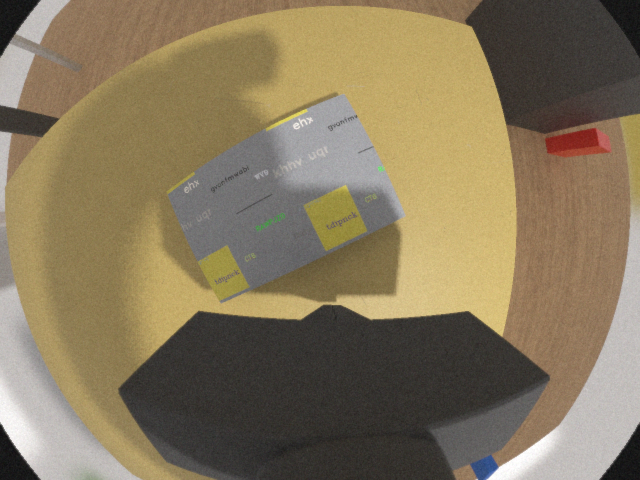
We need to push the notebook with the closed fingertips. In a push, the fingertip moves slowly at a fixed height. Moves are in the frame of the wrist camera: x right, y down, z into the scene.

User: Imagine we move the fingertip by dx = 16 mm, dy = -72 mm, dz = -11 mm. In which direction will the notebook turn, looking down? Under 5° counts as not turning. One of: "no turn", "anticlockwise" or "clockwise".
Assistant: anticlockwise
